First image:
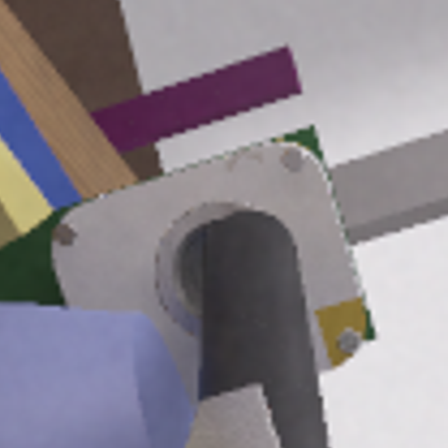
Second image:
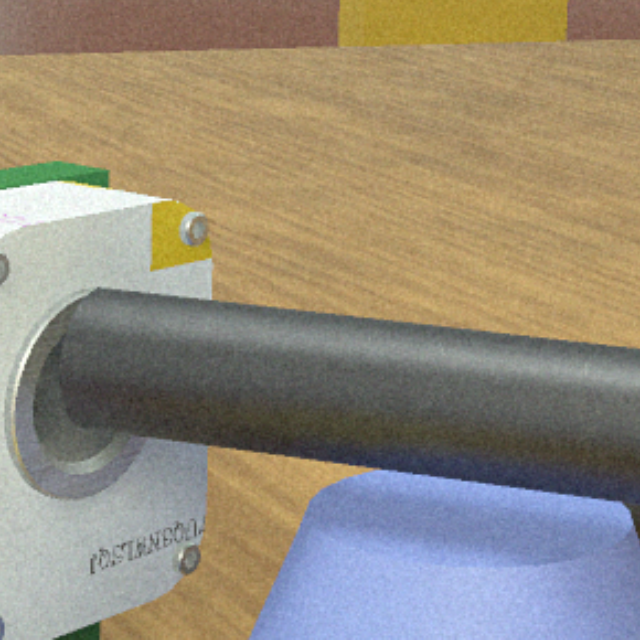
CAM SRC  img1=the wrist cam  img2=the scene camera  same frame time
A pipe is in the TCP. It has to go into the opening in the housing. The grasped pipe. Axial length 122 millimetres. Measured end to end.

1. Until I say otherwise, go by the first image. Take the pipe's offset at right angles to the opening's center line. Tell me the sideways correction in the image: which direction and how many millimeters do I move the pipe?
Left, 5.9 mm
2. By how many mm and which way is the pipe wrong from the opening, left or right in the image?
5.9 mm right
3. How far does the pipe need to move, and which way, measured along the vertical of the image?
4.6 mm toward the bottom
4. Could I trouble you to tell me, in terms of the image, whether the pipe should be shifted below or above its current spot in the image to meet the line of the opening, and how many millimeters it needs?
Below, 4.6 mm
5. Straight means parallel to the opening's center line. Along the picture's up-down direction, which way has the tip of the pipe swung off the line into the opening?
Upward
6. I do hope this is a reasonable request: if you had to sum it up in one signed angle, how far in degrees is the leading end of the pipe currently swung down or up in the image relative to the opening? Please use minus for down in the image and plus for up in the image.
+15°
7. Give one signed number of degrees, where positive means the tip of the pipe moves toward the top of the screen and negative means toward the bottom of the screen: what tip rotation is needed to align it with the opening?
-15
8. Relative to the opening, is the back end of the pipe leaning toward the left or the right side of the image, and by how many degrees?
Toward the right side, 5 degrees
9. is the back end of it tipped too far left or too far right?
right
